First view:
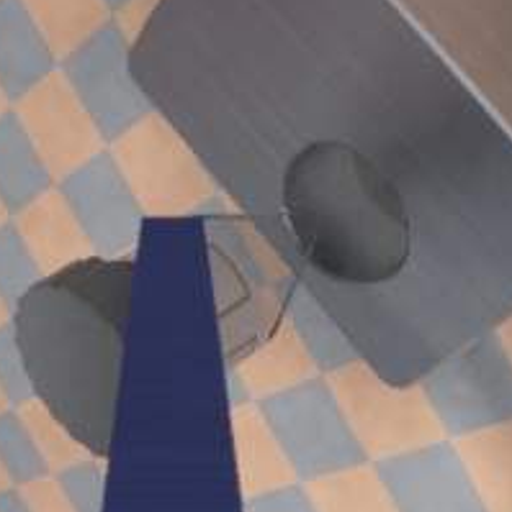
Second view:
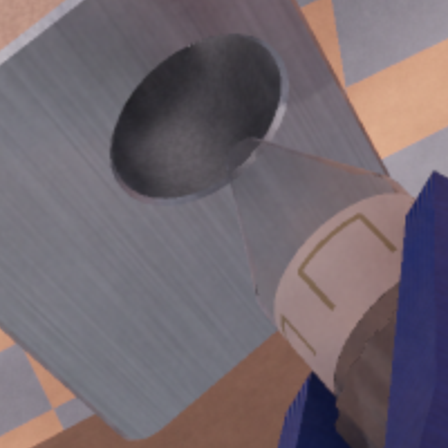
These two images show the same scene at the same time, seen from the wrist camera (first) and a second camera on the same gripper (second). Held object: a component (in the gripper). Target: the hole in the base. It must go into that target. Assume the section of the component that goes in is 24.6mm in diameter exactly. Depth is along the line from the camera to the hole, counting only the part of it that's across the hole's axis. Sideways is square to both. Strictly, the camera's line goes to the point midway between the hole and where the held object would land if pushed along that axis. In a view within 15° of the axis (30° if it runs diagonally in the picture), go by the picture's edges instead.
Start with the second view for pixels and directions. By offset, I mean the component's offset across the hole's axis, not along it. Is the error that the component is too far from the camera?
Yes

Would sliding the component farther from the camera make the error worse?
Yes

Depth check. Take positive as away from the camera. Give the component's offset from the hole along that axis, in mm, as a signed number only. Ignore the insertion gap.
+2.3

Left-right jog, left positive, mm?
1.1 mm
